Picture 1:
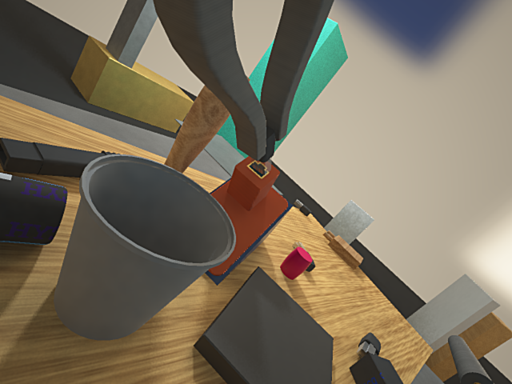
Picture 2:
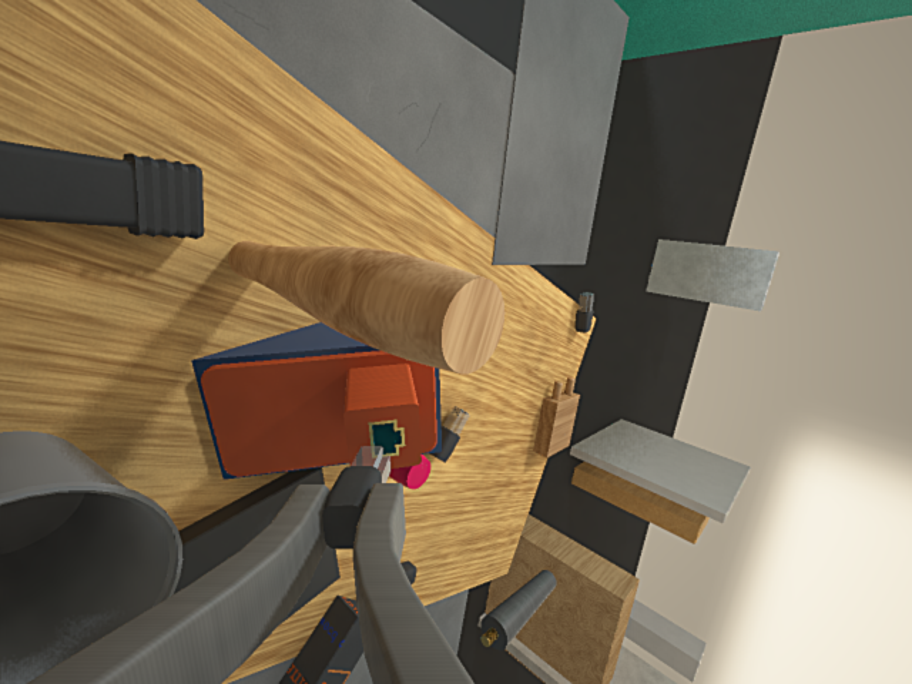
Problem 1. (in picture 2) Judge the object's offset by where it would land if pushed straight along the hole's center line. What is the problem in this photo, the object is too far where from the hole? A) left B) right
A
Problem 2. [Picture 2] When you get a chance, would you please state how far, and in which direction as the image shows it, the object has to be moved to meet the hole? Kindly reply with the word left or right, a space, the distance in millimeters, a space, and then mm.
right 4 mm
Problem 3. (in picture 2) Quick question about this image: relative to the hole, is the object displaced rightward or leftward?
It's displaced leftward.
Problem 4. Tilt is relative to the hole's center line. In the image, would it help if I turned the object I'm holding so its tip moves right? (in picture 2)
No
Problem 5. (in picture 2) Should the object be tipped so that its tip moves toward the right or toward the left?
Its tip should move toward the left.
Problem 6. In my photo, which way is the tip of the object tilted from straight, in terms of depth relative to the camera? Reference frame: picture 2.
Away from the camera
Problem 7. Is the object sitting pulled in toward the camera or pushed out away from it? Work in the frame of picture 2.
Pushed out away from the camera, 3 mm.
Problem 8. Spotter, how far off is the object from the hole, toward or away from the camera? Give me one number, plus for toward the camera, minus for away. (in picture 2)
-3 mm
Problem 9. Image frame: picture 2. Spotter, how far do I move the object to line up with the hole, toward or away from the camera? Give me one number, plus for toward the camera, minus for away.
+3 mm
